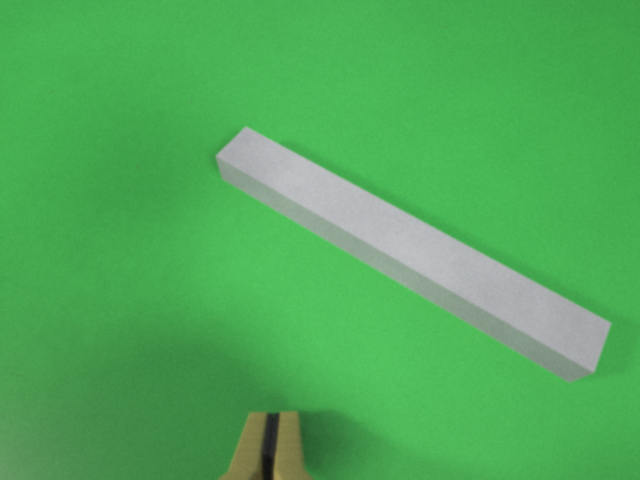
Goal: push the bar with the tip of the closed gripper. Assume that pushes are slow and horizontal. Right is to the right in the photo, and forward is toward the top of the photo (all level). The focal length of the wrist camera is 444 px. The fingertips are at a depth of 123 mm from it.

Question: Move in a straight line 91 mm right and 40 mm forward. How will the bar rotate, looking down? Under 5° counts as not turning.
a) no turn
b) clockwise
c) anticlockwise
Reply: c

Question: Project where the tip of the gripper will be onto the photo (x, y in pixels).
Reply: [560, 295]

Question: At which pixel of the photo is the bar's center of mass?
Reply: [391, 241]

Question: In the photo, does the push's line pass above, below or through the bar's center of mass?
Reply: Below it
